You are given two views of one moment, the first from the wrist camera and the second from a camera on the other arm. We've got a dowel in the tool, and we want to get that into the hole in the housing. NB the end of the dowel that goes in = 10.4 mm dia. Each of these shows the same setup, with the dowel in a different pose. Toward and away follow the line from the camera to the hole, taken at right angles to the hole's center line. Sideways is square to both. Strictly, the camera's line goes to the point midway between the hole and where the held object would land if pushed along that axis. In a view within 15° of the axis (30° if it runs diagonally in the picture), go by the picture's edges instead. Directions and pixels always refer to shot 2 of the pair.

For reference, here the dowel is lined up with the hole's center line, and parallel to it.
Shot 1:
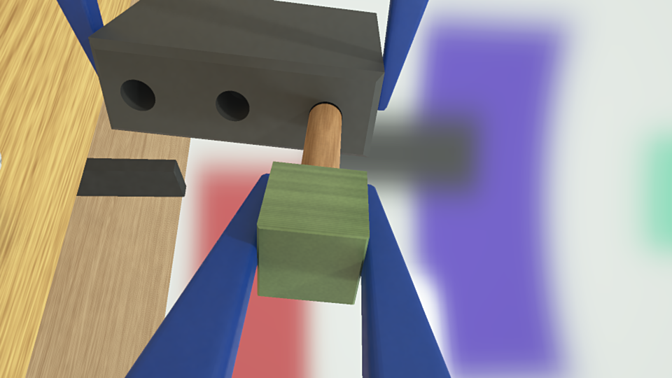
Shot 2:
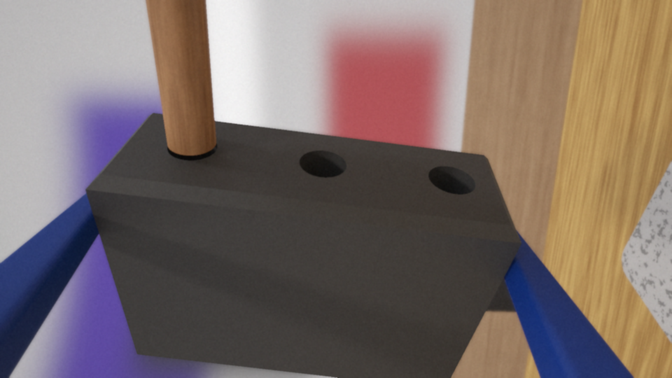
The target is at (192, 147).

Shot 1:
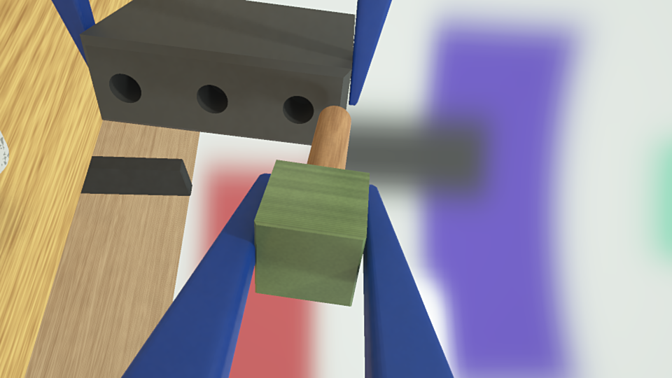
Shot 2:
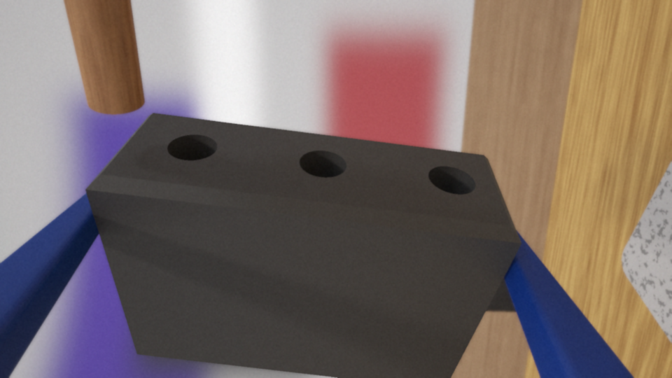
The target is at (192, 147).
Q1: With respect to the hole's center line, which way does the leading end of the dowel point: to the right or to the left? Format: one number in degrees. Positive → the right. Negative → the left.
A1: -1.8
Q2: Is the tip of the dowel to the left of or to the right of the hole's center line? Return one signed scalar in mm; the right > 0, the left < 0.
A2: -13

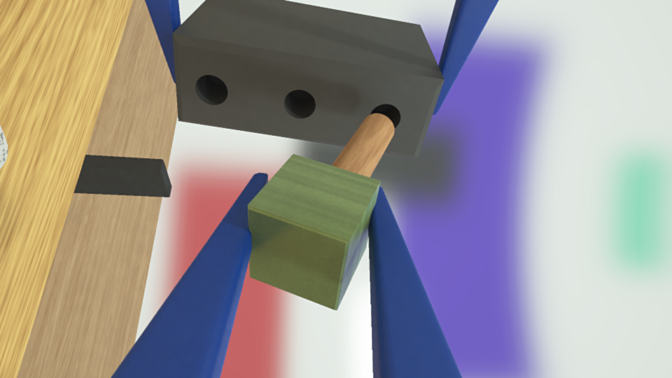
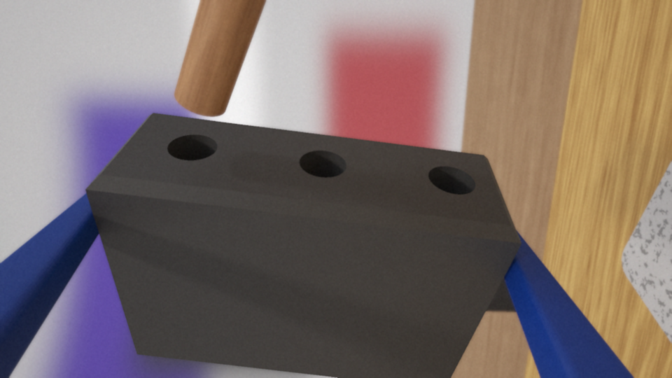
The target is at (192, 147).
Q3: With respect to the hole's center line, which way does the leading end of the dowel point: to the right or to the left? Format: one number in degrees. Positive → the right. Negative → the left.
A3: -19.0
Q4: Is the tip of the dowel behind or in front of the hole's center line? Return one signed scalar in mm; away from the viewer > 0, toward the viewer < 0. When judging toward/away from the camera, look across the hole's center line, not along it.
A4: -4
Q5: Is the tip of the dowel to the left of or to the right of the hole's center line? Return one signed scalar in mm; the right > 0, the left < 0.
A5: 3
